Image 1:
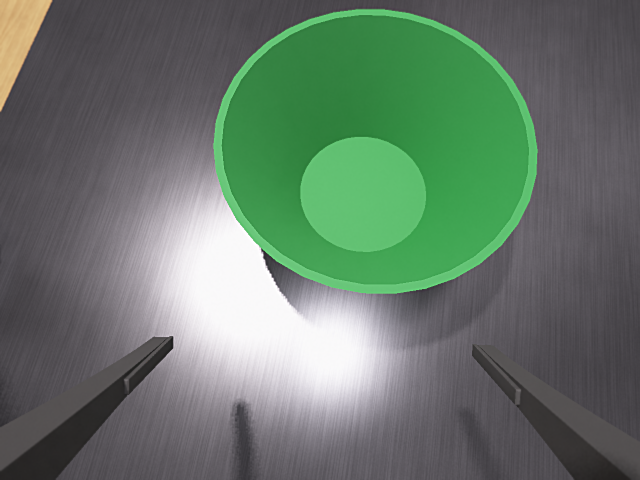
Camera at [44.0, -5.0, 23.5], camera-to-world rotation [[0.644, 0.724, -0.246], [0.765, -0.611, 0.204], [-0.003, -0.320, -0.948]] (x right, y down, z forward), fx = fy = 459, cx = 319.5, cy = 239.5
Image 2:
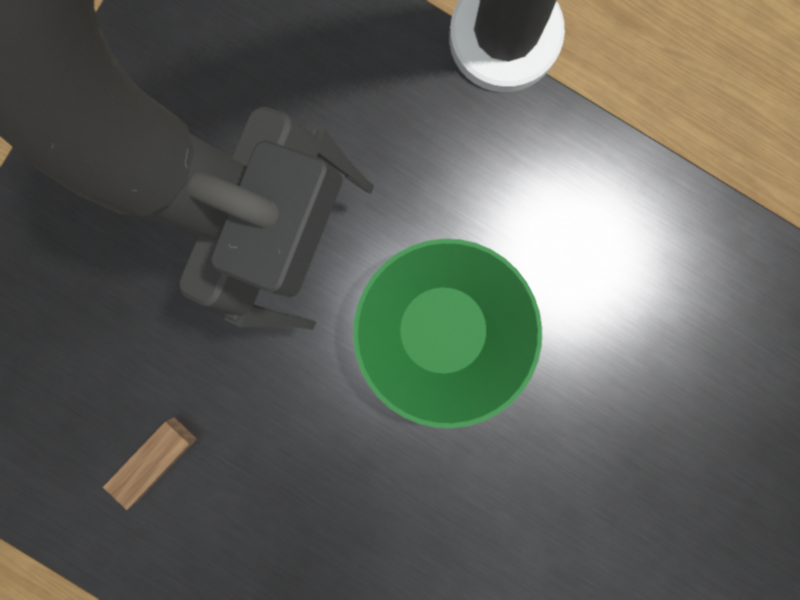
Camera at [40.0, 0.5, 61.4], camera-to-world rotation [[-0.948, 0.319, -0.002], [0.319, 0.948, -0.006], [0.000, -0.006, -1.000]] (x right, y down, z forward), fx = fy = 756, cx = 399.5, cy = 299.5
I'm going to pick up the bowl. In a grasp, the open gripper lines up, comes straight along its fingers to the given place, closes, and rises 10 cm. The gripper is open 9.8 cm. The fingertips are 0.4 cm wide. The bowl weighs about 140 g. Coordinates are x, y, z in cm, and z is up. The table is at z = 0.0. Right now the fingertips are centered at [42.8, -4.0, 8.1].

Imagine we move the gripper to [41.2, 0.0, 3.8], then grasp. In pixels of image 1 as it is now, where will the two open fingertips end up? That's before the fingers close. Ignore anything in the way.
[255, 265] and [476, 270]

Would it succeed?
No.
